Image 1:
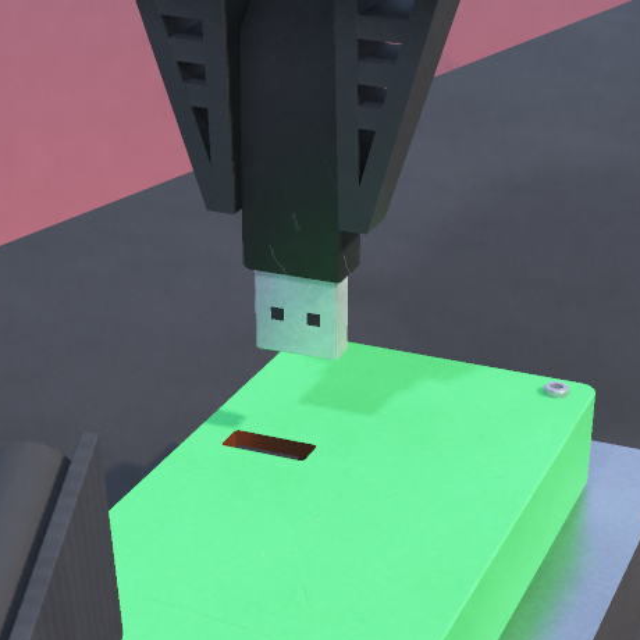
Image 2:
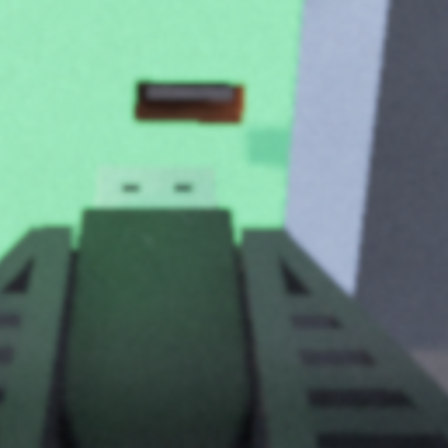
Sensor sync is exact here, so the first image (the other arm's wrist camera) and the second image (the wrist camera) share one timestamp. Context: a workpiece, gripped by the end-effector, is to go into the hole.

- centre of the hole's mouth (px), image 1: [269, 445]
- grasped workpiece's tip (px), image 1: [301, 348]
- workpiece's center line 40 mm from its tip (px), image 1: [301, 61]
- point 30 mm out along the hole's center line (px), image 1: [266, 245]
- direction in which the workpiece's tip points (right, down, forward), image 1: [-0.05, 0.87, 0.49]
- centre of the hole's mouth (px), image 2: [189, 102]
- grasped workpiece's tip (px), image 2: [157, 184]
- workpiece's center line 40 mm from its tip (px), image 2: [155, 404]
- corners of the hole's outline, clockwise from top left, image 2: [133, 79], [247, 81], [244, 126], [132, 123]
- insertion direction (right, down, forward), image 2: [0.03, -0.49, 0.87]
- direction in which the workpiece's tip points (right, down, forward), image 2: [0.03, -0.49, 0.87]
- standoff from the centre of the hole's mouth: 14.1 mm
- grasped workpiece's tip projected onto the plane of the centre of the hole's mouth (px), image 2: [157, 131]
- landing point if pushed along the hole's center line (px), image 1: [302, 439]
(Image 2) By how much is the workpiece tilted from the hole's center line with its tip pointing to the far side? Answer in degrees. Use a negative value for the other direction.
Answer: 0.0
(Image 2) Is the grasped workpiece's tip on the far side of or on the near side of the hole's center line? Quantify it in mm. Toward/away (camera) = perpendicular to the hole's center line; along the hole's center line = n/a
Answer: far side, 3.4 mm
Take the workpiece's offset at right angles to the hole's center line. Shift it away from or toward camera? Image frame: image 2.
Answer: Toward
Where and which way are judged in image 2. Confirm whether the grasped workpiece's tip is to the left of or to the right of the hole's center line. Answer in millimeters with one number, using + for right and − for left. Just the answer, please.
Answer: -3.7
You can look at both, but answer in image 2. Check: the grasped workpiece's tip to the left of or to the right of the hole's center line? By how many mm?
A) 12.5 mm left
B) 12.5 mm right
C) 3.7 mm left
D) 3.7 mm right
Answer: C
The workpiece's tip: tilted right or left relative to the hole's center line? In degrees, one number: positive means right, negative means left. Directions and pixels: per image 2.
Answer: 0.0
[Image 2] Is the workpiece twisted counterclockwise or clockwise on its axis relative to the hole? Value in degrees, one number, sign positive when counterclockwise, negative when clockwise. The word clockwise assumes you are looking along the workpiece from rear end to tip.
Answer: +1.3
